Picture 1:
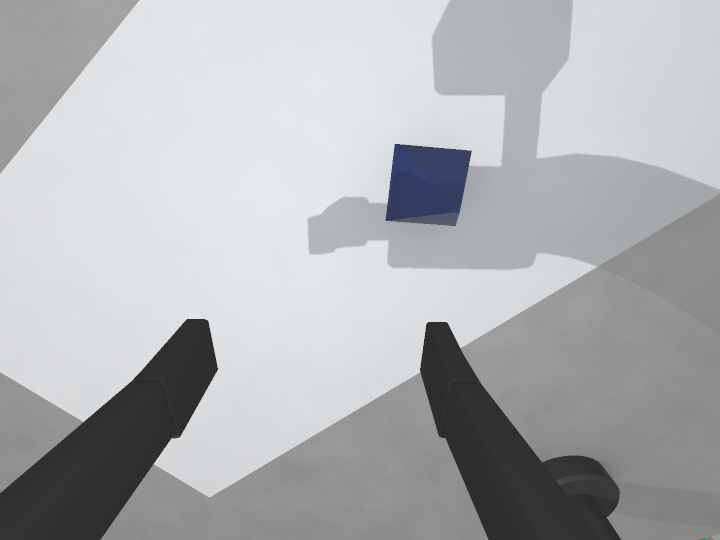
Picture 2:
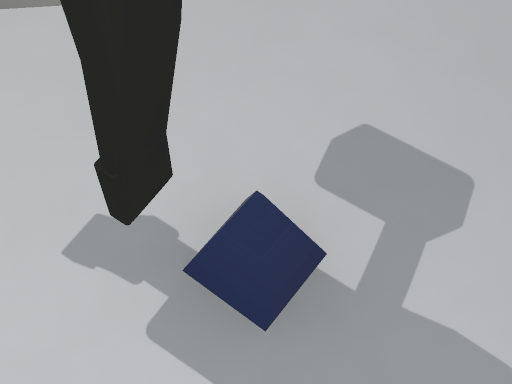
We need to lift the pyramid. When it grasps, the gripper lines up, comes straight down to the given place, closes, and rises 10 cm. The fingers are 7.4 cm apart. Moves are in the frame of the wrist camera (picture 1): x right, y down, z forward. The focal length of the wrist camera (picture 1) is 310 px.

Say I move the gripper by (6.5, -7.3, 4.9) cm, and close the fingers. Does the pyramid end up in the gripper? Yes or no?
Yes
